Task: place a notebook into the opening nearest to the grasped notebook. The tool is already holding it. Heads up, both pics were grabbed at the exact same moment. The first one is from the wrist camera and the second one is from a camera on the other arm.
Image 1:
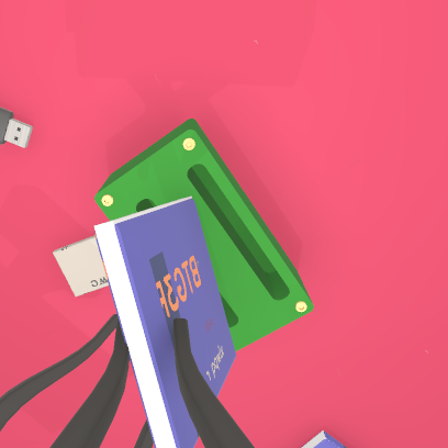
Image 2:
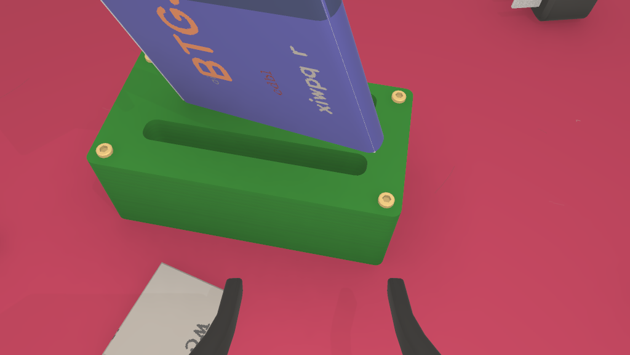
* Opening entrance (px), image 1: (189, 266)
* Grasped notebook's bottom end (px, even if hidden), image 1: (207, 279)
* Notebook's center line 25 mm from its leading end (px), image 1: (193, 294)
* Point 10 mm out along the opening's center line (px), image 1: (188, 274)
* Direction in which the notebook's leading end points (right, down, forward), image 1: [0.35, -0.15, 0.92]
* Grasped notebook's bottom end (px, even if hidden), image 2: (275, 116)
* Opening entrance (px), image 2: (253, 146)
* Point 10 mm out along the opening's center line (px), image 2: (252, 129)
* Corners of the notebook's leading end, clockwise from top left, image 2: (194, 86), (384, 135), (375, 153), (184, 101)
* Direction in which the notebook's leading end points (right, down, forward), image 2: [0.28, 0.47, 0.84]
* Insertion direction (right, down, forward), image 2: [-0.04, 0.54, 0.84]
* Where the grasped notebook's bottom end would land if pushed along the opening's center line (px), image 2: (275, 136)
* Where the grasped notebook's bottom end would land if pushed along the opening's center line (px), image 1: (206, 269)
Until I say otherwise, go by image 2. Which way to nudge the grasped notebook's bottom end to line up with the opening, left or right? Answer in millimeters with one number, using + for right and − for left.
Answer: -8.0
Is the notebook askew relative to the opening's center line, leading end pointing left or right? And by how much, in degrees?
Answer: 19° right
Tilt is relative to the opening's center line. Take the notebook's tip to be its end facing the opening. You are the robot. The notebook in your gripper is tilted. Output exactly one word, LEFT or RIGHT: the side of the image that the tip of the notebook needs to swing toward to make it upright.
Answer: LEFT
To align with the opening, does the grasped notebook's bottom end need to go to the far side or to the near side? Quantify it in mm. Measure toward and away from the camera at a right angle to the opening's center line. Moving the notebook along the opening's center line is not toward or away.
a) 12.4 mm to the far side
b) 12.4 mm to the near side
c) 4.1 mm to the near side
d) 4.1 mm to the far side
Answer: c
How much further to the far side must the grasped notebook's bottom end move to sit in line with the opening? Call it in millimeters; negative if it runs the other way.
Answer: -4.1
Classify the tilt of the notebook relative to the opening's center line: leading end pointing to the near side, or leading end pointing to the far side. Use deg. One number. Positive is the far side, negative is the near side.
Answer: 1
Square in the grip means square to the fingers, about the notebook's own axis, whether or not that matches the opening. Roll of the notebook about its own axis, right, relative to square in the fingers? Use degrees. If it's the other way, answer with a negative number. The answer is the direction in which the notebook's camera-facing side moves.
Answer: 16
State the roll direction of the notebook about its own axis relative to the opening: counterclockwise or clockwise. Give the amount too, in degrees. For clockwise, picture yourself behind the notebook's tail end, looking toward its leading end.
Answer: 17° clockwise
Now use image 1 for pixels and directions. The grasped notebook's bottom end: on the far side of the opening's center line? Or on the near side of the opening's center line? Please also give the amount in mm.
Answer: 2.0 mm to the far side
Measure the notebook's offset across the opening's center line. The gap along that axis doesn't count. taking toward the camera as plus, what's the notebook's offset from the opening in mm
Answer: -2.0 mm
